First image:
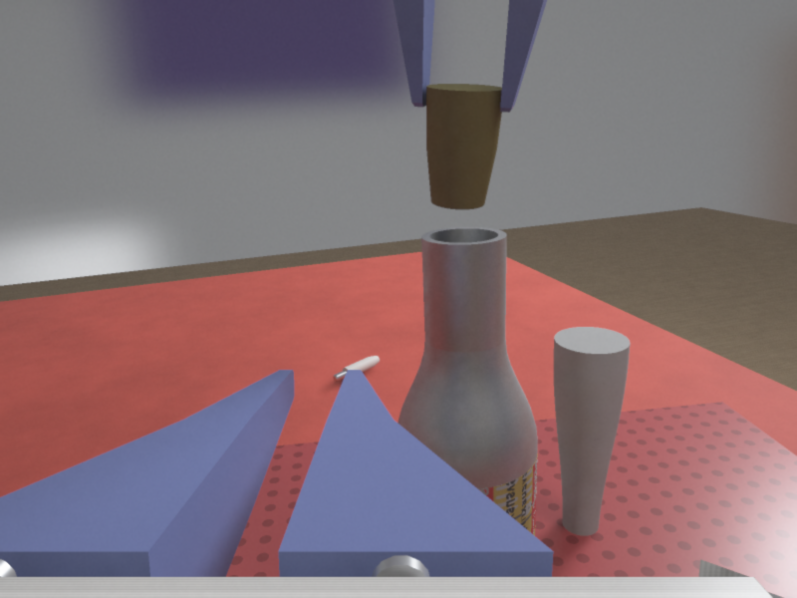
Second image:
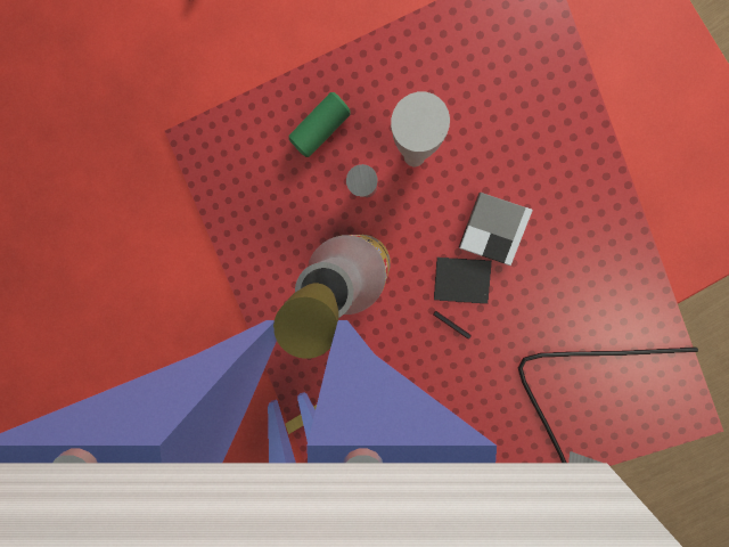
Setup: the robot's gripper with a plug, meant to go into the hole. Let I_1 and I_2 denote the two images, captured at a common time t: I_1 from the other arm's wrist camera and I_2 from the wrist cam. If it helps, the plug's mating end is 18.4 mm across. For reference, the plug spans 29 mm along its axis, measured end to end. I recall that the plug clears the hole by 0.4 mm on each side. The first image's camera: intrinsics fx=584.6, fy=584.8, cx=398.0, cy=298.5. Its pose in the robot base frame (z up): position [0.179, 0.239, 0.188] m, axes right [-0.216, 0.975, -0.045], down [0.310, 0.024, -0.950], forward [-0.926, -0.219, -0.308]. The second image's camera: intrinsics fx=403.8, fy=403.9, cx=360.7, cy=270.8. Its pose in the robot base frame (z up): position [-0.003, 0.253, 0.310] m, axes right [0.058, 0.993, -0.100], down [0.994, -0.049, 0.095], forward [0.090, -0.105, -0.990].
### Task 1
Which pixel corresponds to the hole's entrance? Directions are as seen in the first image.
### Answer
(463, 235)
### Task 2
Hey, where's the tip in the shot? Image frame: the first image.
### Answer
(457, 202)
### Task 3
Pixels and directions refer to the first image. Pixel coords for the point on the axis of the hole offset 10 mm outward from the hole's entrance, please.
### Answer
(463, 199)
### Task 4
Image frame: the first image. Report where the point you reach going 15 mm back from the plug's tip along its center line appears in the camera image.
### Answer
(461, 145)
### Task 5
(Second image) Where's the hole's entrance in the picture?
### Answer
(324, 291)
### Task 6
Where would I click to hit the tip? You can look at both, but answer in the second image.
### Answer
(316, 302)
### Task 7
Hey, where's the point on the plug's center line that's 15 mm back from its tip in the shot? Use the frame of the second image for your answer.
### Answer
(311, 314)
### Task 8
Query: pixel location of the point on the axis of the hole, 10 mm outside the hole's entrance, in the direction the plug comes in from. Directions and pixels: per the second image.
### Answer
(318, 295)
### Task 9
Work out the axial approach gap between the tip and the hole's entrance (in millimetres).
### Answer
9.6 mm
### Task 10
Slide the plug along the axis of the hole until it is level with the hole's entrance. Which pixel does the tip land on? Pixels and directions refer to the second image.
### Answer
(321, 297)
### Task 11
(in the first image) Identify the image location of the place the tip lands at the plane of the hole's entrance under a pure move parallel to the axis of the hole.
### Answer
(458, 237)
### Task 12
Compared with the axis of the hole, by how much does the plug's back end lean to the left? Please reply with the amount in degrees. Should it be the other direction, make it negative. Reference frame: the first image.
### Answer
-5
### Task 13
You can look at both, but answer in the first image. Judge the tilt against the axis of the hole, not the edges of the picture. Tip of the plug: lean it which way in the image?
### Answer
Right
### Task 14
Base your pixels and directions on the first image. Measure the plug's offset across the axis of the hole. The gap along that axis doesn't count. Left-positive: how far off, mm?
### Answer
1.5 mm
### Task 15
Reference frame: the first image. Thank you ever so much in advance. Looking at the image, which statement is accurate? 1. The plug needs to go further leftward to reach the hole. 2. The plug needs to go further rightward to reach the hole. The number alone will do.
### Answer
2
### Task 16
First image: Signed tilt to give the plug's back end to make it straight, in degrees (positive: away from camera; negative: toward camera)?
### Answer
+7°
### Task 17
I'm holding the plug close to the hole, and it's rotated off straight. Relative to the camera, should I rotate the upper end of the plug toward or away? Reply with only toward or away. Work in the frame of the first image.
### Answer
away
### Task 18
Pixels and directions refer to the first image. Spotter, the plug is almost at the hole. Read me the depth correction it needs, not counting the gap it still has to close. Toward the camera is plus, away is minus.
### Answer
-2.2 mm
